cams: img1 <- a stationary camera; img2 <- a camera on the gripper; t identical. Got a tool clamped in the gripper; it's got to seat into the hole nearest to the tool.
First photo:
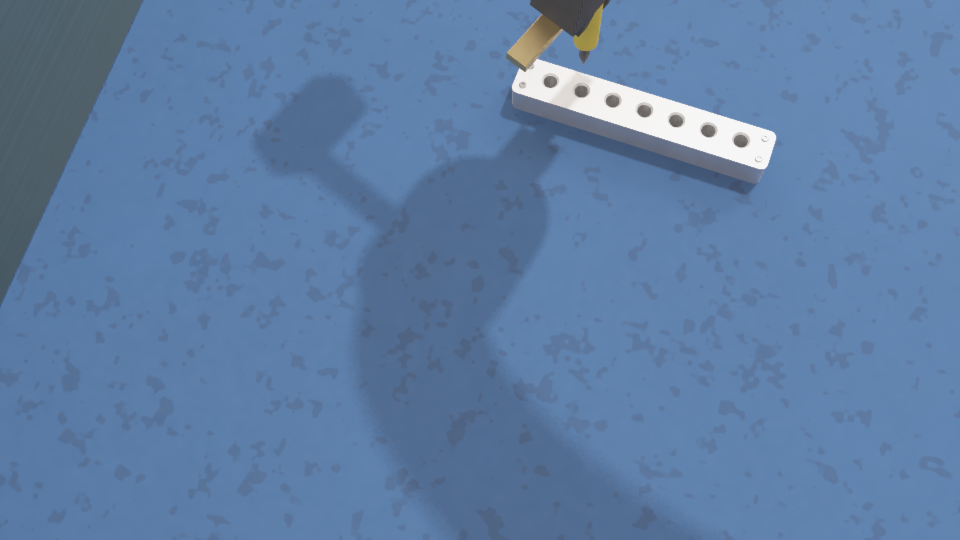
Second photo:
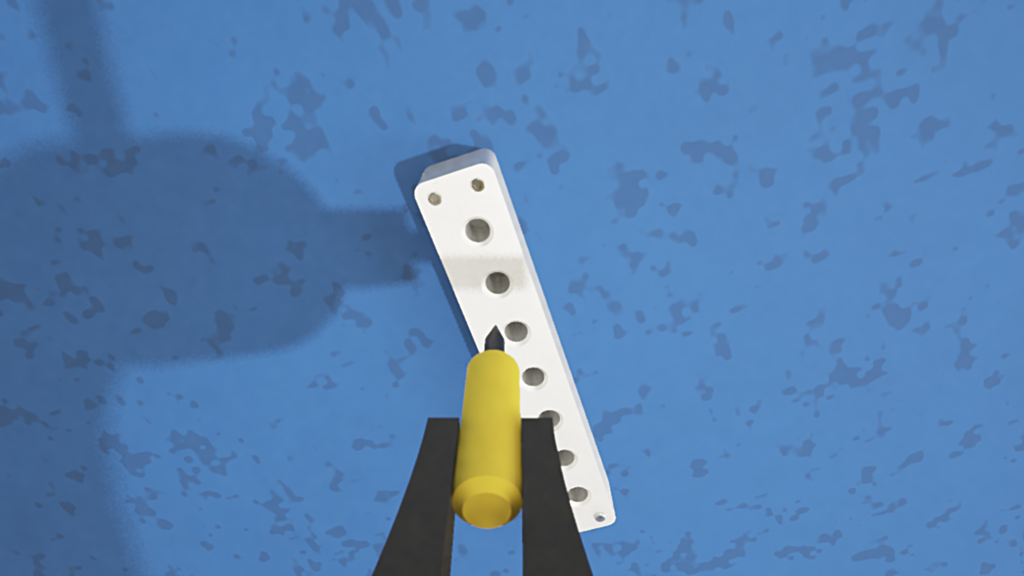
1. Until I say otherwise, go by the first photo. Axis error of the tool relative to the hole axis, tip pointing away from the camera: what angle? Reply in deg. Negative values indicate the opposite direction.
0
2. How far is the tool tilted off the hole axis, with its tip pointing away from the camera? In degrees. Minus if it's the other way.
0
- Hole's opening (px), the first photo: [581, 90]
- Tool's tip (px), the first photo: [583, 63]
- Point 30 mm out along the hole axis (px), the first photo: [584, 62]
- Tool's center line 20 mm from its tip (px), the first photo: [585, 43]
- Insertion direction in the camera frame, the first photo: [0.03, 0.35, 0.94]
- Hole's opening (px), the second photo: [497, 284]
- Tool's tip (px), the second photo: [495, 325]
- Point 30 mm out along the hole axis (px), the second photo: [495, 333]
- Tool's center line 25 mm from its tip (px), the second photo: [493, 379]
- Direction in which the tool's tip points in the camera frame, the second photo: [0.00, -0.44, 0.90]
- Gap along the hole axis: 27.7 mm
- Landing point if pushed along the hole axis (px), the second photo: [497, 281]
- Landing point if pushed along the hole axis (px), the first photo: [580, 89]
